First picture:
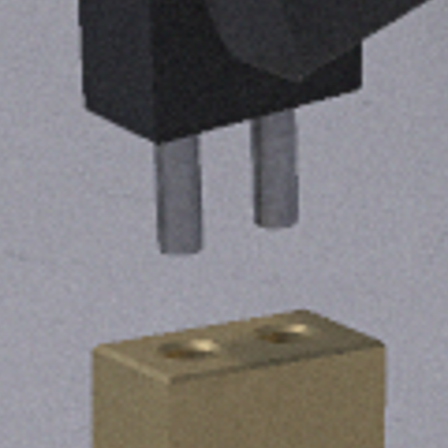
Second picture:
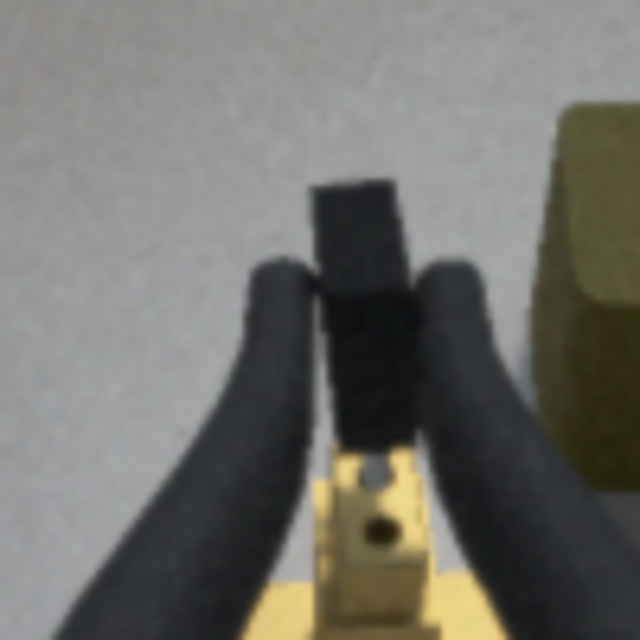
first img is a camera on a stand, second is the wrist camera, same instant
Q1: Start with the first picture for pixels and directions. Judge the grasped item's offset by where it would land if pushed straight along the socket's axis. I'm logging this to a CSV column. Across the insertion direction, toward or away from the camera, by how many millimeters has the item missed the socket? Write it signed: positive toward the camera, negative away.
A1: 1
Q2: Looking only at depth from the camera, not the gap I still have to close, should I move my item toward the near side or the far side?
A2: Toward the far side.
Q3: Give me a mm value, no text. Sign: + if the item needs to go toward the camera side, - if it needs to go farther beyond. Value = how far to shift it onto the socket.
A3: -1
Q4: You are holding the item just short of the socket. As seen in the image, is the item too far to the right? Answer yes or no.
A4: No
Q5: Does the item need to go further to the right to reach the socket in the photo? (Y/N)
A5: Y
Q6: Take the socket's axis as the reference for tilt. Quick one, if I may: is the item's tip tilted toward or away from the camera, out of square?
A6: Away
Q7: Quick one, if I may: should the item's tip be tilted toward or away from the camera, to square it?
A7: Toward
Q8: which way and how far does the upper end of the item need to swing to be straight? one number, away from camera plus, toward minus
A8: +5.9°
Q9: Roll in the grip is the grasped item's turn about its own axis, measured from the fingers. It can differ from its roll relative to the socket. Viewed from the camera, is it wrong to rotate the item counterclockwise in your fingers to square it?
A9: Yes
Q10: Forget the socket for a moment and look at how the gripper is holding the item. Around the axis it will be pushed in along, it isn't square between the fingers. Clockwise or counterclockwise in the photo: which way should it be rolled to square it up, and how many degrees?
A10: clockwise, 5.5 degrees
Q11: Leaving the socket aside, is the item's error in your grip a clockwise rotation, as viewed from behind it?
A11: No
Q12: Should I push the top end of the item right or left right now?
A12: Right
